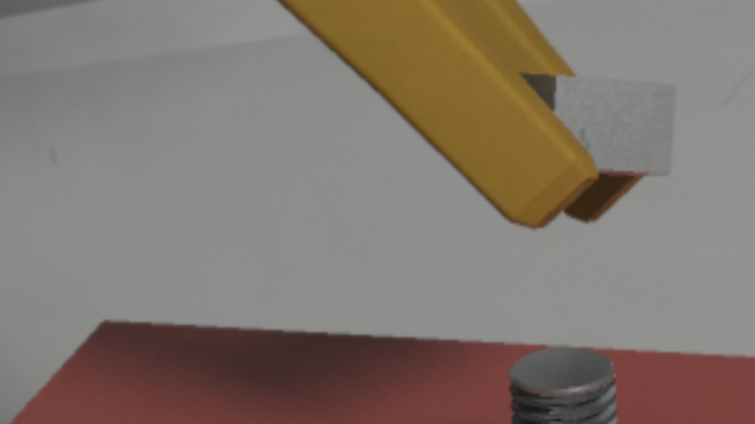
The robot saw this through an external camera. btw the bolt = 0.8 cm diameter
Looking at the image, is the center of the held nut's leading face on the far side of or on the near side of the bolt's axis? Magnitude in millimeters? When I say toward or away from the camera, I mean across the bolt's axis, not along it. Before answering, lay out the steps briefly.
Bottom at [574, 170], bolt at [561, 367]
Gap along the axis ≈ 13.4 mm
Pushed straight on, it lands at [582, 335]
Its miss has a component of 31.2 px to the far side
Scale that way ≈ 5.66 px/mm
Offset = 31.2 / 5.66 = 5.5 mm
Answer: Far side, 5.5 mm
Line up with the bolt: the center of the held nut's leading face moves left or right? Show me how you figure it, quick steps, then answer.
Bottom at [574, 170], bolt at [561, 367]
Gap along the axis ≈ 13.4 mm
Pushed straight on, it lands at [582, 335]
Its miss has a component of 22.7 px right
Scale that way ≈ 13.58 px/mm
Offset = 22.7 / 13.58 = 1.7 mm
Answer: Left
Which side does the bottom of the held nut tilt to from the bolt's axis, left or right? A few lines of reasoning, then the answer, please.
Bottom at [574, 170]
10 mm back along its center line: [583, 34]
If it were straight, that would be at [568, 42]
The difference has a component of 15.9 px right
At about 13.84 px/mm, that's 15.9 / 13.84 = 1.1 mm
Its top leans asin(1.1 / 10) = 6° that way, so its bottom points left
Answer: Left
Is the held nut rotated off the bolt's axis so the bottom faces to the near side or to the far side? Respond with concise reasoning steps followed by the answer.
If it were straight, the held nut would be seen about 68° from end-on
It's seen about 89° from end-on
Its top leans 89 - 68 = 21° to the far side, so its bottom points to the near side
Answer: Near side
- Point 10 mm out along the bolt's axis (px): [555, 242]
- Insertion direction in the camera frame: [0.00, 0.92, 0.38]
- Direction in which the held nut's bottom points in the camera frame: [-0.07, 1.00, 0.03]
